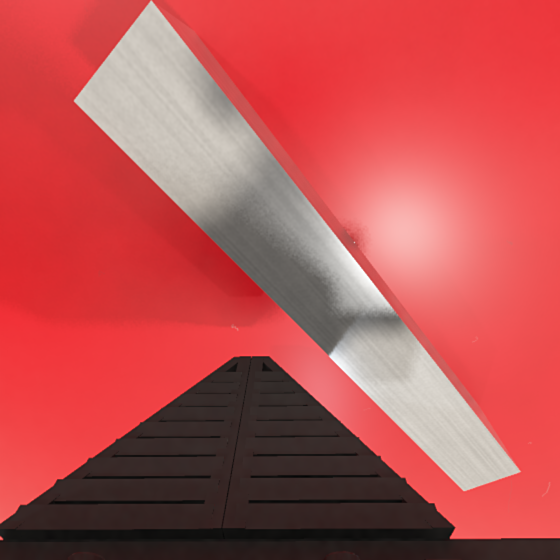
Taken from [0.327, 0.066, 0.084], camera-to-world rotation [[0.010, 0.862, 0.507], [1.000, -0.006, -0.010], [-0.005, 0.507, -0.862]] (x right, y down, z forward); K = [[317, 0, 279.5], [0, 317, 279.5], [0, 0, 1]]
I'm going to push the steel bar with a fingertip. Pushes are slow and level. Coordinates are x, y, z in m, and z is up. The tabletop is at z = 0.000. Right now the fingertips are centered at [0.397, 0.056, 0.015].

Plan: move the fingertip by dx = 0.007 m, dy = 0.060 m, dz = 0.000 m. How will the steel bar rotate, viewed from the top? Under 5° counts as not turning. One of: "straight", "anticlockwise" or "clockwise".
anticlockwise

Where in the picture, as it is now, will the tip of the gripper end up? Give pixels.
[449, 378]

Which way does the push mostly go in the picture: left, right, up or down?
right

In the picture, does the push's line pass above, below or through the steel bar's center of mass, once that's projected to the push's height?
Below it
